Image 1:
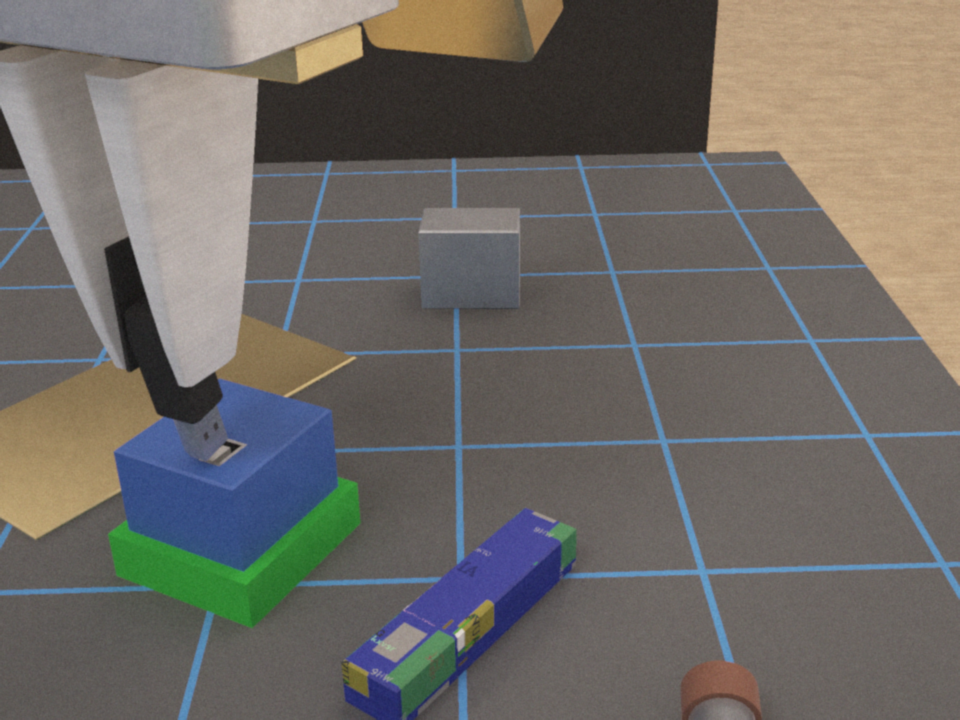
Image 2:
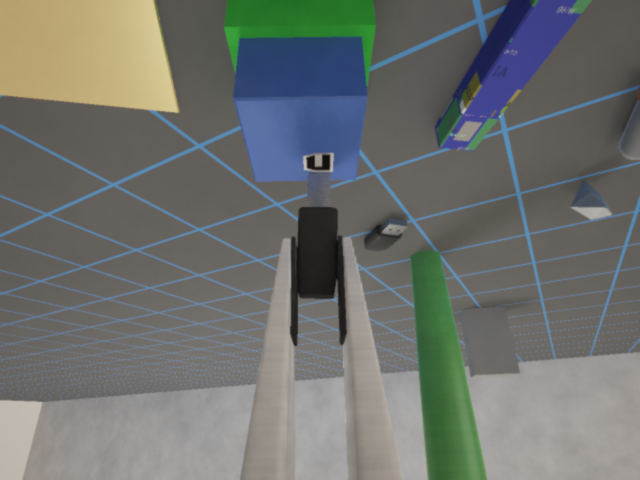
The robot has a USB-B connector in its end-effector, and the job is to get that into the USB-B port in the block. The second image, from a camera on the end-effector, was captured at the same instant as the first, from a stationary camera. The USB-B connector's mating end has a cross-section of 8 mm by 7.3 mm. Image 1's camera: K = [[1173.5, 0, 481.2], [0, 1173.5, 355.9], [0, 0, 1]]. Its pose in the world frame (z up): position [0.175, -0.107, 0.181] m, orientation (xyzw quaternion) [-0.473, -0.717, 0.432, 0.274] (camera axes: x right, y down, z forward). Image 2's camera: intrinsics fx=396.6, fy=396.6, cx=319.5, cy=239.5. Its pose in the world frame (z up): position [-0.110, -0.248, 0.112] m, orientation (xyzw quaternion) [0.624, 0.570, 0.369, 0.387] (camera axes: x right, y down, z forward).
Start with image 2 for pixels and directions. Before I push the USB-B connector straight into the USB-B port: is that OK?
Not yet. Tilt the USB-B connector's tail end 2 degrees right and 10 degrees closer to the camera, pivoting on its leading end. Move the USB-B connector 3.8 mm closer to the camera. Then push it straight in.
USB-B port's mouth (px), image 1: [217, 450]
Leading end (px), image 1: [205, 447]
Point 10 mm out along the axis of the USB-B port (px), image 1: [211, 412]
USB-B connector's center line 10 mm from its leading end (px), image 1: [193, 413]
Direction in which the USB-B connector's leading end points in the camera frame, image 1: [0.13, 0.80, 0.58]
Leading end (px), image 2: [319, 177]
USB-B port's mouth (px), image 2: [318, 162]
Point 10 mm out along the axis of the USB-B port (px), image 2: [319, 189]
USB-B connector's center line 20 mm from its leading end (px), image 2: [317, 236]
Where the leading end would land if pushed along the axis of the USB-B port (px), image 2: [318, 169]
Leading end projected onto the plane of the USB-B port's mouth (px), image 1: [206, 458]
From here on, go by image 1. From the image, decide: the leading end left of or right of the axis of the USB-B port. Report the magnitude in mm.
2.5 mm left
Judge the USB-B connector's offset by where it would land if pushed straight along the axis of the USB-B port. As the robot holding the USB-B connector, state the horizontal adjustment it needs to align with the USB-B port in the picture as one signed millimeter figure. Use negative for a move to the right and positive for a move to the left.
-2.5 mm
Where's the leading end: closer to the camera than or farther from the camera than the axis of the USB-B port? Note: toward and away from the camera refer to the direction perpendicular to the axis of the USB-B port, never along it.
Closer
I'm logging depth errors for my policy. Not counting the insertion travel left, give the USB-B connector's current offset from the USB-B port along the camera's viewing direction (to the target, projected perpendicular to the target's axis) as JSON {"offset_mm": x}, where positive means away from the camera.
{"offset_mm": -2.8}
